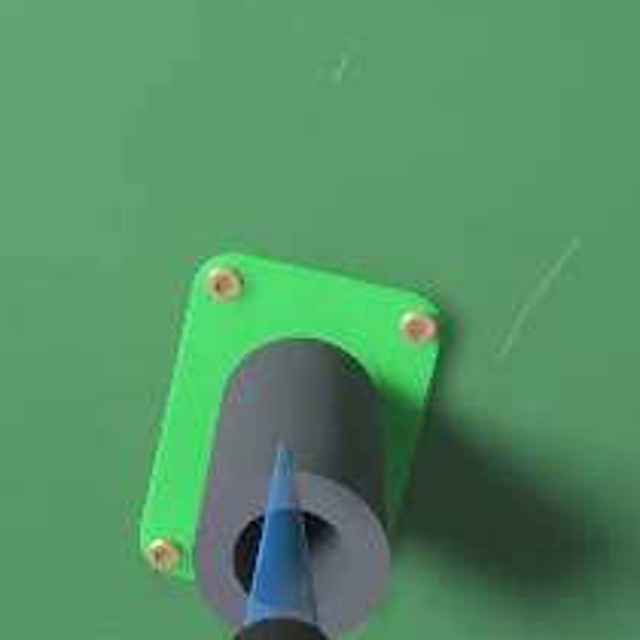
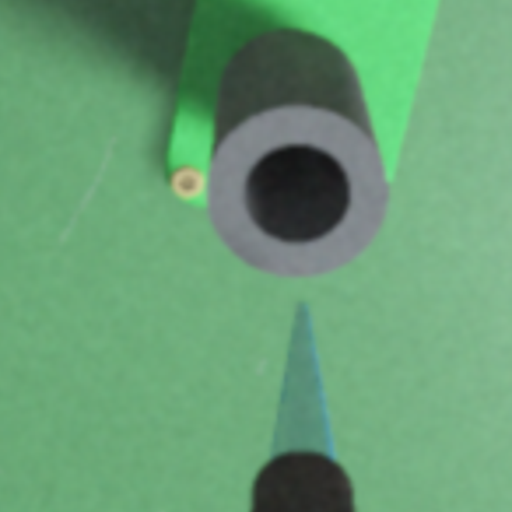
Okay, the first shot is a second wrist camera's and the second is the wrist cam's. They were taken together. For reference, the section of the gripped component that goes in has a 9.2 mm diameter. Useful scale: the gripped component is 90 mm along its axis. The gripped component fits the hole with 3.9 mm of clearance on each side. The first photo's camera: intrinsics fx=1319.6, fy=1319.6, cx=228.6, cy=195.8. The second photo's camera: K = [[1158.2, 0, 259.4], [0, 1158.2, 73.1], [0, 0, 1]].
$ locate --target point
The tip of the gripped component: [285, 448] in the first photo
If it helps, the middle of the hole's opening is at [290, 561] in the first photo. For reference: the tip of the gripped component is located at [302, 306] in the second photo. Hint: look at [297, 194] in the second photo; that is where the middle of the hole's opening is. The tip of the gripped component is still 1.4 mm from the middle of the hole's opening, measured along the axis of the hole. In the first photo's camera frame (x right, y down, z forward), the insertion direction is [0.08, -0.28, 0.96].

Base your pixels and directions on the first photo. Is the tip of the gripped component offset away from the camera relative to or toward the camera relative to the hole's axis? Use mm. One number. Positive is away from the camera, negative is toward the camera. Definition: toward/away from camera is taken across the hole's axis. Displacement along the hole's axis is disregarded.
-18.9

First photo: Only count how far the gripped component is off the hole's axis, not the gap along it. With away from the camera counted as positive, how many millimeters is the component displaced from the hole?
-18.9 mm

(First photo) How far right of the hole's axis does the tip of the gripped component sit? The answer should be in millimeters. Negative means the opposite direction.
-1.9

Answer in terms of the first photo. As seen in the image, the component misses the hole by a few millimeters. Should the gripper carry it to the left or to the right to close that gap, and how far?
To the right, 1.9 mm

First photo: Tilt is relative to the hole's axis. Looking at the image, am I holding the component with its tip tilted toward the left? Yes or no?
Yes

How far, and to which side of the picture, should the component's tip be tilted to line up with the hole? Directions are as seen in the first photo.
2° to the right

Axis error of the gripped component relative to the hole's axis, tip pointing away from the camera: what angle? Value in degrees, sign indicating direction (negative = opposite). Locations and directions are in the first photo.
0
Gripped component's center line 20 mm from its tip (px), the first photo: [284, 522]
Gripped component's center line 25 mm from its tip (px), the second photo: [302, 388]
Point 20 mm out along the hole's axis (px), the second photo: [301, 247]
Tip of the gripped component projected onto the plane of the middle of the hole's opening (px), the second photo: [301, 302]
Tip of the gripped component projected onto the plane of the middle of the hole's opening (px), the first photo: [285, 444]
